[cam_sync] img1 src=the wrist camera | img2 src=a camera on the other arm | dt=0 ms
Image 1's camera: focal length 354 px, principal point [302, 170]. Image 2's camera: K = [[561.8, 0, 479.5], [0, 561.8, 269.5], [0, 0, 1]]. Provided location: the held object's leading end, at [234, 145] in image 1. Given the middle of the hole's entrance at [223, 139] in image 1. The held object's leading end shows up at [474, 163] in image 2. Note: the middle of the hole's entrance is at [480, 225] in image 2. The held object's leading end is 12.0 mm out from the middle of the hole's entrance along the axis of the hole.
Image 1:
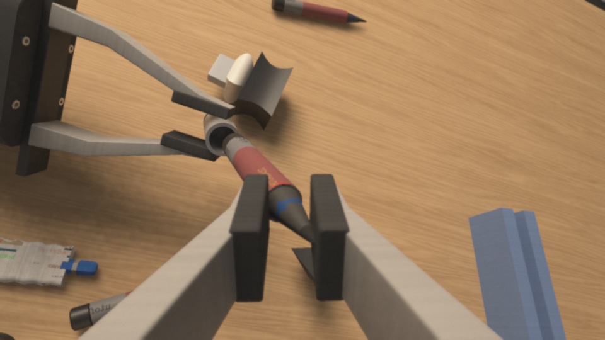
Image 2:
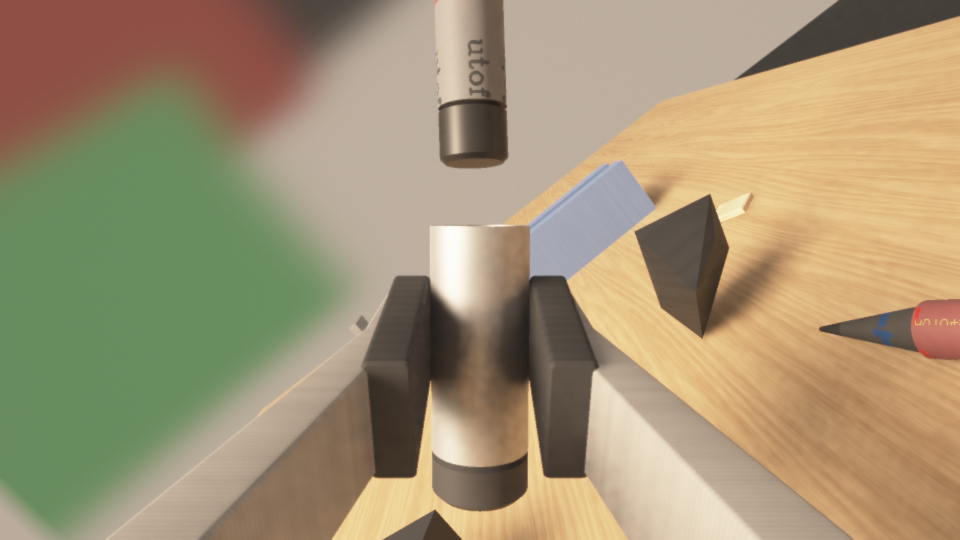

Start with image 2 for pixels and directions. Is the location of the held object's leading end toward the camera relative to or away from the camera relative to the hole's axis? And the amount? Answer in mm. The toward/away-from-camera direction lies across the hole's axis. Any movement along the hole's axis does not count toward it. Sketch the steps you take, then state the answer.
Image 2: leading end at [474, 163], hole at [480, 225]
Image 1: leading end at [234, 145], hole at [223, 139]
Let g be the gap along the axis, d the offset away from image 2's camera, and s the offset to the right in image 2
s ≈ -1.1 mm
In image 2 it looks 12.1 mm out along the axis: 1.0 g + 0.02 d = 12.1
In image 1 it looks 4.8 mm across the axis (right is positive): 0.84 d - 0.54 s = 4.8
Solving: g = 12.0 mm, d = 5.0 mm
=> away, 5.0 mm
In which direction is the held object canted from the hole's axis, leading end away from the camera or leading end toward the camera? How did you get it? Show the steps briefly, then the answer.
If it were straight, the held object would be seen about 95° from end-on
It's seen about 100° from end-on
Its tail end leans 100 - 95 = 5° away from the camera, so its leading end points toward the camera
=> toward
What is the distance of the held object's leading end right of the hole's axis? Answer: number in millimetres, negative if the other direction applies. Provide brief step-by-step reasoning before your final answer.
Leading end at [474, 163], hole at [480, 225]
Gap along the axis ≈ 12.0 mm
Pushed straight in, it lands at [474, 225]
Its miss has a component of 5.6 px left
Scale that way ≈ 5.15 px/mm
Offset = 5.6 / 5.15 = 1.1 mm
=> -1.1
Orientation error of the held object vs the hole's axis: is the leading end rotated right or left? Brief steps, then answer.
Leading end at [474, 163]
30 mm back along its center line: [469, 10]
If it were straight, that would be at [474, 5]
The difference has a component of 5.0 px left
At about 5.16 px/mm, that's 5.0 / 5.16 = 1.0 mm
Its tail end leans asin(1.0 / 30) = 2° that way, so its leading end points right
=> right
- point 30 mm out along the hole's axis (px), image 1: [227, 153]
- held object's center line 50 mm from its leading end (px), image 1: [258, 174]
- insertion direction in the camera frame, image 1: [-0.28, -0.30, 0.91]
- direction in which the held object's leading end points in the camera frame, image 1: [-0.36, -0.29, 0.89]
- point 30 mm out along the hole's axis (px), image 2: [480, 62]
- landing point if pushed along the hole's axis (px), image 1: [232, 140]
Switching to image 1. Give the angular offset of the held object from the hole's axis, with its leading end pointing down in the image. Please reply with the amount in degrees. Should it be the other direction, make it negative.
0
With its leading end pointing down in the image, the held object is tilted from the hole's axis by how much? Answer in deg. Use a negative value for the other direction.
0
